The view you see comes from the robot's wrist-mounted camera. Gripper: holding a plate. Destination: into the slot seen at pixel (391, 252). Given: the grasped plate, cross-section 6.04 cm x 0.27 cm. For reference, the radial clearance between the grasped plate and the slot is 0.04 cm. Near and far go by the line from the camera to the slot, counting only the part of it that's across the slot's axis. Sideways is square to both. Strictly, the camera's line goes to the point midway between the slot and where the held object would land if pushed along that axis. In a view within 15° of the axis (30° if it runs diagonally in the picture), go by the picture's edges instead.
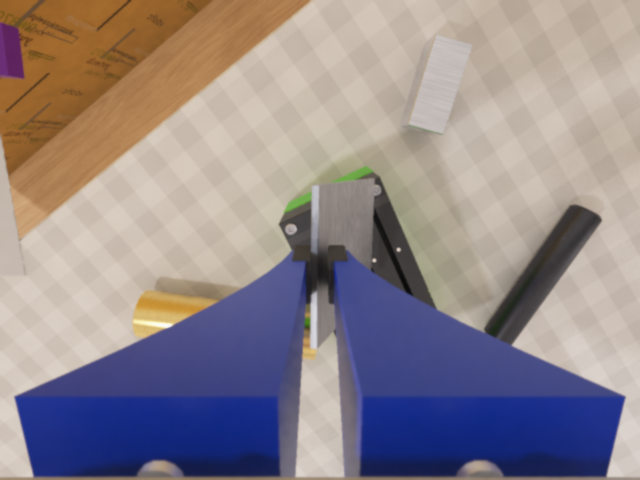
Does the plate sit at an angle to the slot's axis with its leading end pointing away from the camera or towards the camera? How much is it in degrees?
Away, 14°
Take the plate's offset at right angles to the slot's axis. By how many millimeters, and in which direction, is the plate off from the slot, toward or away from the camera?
20 mm toward the camera
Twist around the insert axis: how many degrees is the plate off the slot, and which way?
25°, clockwise
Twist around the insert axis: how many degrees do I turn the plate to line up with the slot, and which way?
25°, counterclockwise
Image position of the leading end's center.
[370, 235]
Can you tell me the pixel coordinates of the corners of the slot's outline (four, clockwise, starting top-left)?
[367, 207], [373, 204], [413, 295], [408, 298]
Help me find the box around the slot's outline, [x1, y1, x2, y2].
[367, 204, 413, 298]
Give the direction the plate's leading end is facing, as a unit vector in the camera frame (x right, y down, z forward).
[0.37, -0.17, 0.92]
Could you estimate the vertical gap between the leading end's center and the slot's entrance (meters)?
0.016 m
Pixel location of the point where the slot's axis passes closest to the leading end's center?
[396, 260]
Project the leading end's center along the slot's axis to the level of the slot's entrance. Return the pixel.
[367, 228]
